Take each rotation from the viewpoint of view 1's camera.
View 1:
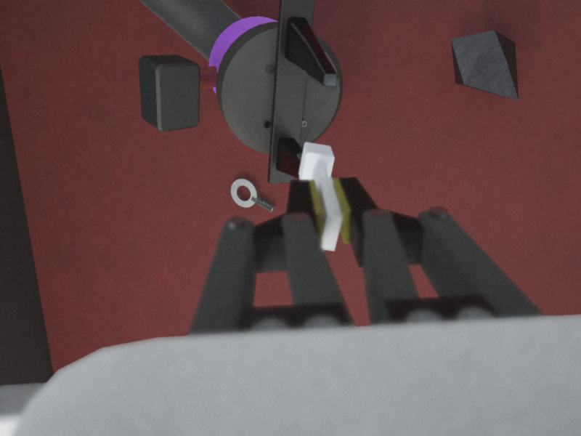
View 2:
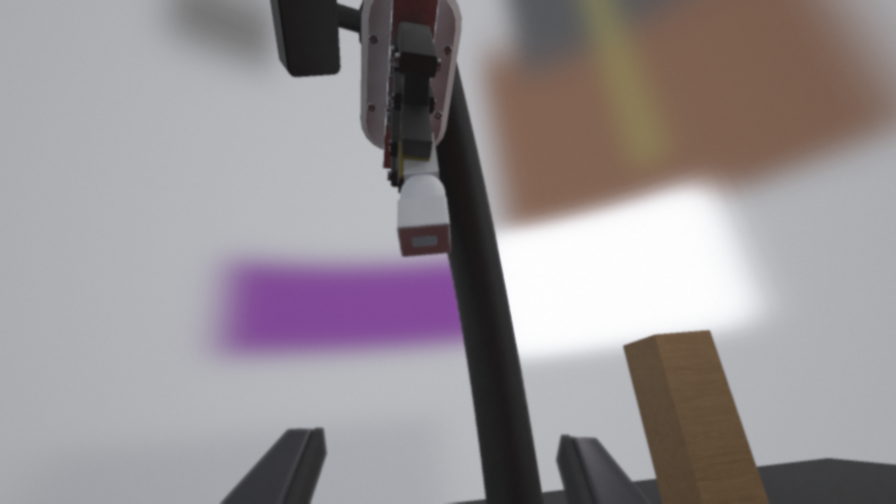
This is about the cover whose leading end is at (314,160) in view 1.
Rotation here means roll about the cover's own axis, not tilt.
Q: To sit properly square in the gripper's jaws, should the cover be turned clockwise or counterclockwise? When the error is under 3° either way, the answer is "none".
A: Counterclockwise

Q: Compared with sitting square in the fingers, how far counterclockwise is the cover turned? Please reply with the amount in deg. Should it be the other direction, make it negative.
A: -12
